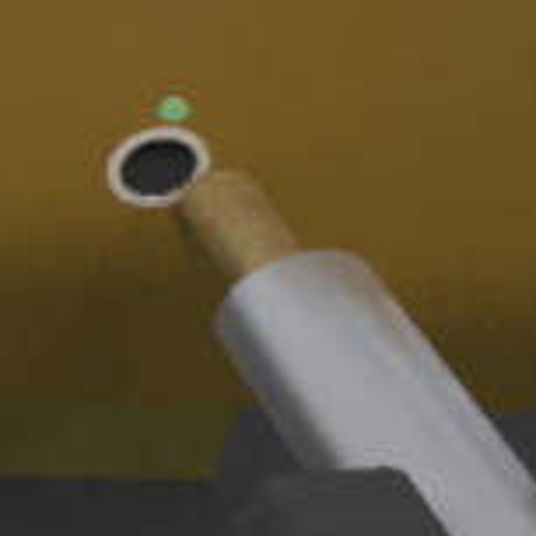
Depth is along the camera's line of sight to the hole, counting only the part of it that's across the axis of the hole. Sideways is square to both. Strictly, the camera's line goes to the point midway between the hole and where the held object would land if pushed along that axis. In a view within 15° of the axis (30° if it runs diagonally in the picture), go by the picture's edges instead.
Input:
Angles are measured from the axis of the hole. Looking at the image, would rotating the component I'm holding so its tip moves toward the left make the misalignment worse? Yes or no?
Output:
Yes
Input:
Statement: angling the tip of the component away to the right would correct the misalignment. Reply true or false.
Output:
true
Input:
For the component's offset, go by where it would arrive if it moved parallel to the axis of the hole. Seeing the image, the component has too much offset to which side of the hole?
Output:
The right
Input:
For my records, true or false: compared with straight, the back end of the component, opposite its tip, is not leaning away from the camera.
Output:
False
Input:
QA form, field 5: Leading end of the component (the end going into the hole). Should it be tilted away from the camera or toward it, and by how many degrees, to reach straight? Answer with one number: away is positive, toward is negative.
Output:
10°
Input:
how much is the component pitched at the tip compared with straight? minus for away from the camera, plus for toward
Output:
+10°
